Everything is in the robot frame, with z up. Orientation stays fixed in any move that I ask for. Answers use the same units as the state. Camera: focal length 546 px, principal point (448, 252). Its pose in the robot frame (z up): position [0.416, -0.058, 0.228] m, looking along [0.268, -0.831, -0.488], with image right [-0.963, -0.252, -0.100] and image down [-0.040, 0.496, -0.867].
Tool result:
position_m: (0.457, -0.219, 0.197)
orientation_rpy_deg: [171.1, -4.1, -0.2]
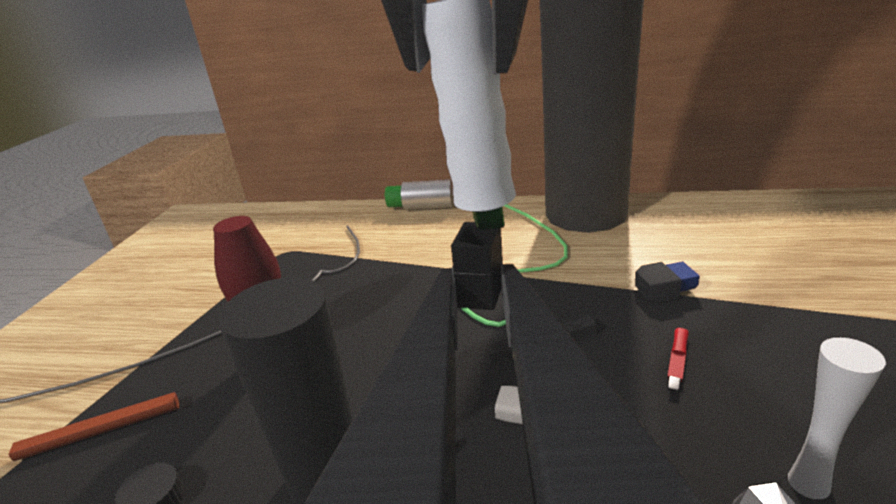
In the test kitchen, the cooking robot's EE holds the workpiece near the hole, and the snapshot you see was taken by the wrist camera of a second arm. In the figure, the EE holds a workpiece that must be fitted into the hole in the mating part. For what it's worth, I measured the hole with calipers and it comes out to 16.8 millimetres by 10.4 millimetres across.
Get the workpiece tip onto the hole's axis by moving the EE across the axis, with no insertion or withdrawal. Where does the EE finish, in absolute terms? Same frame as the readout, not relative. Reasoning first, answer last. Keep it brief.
Now at (0.457, -0.219, 0.197)
Move by (0.004, -0.001, 0.000)
x: 0.457 + 0.004 = 0.461
y: -0.219 - 0.001 = -0.220
z: 0.197 + 0.000 = 0.197
Answer: (0.461, -0.220, 0.197)
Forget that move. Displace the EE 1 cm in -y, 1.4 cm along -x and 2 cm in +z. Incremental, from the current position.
(-0.014, -0.010, 0.020)
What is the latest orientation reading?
[171.1, -4.1, -0.2]
